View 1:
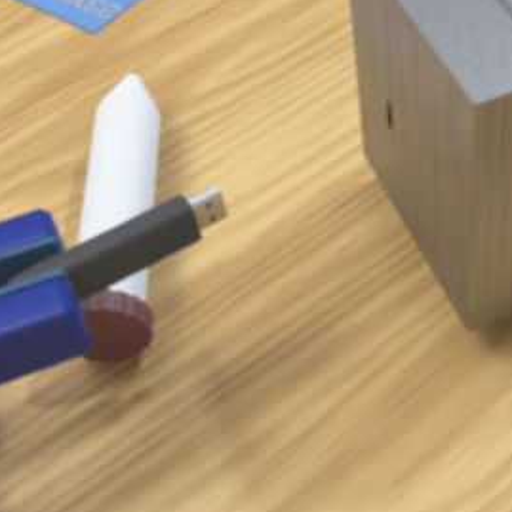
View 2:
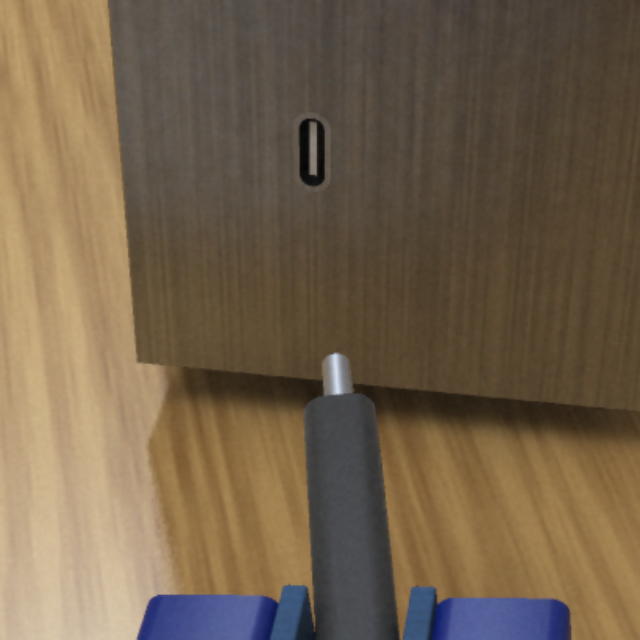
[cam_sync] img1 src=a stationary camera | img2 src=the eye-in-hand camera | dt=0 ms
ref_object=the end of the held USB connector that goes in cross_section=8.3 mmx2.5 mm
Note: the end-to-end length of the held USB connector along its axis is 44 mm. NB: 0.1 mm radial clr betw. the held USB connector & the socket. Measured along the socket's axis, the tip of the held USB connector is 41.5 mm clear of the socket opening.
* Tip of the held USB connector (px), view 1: x=222, y=201
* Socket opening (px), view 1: x=389, y=115
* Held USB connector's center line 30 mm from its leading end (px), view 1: x=87, y=269
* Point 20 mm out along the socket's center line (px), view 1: x=305, y=143
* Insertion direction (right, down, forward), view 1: [0.92, -0.33, 0.22]
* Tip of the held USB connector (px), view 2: x=339, y=388
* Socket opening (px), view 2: x=312, y=152
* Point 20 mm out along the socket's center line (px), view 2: x=281, y=254
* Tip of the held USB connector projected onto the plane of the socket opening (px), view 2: x=394, y=156
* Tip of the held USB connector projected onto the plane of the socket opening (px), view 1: x=405, y=139
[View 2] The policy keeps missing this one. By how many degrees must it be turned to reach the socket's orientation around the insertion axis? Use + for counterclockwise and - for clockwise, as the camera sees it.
-6°
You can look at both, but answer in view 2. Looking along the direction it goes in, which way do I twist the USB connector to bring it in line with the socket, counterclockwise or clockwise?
Twist it 6° clockwise.
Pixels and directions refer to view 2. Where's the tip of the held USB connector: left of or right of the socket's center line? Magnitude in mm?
Right, 9 mm
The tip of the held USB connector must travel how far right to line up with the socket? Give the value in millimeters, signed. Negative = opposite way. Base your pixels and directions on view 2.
-9
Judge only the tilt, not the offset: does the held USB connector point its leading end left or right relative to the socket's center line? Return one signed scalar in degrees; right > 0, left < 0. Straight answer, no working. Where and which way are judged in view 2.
-11
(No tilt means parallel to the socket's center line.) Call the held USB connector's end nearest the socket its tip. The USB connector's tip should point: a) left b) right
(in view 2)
b
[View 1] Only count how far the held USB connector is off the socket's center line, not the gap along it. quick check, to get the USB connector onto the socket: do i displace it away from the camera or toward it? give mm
away from the camera, 7 mm
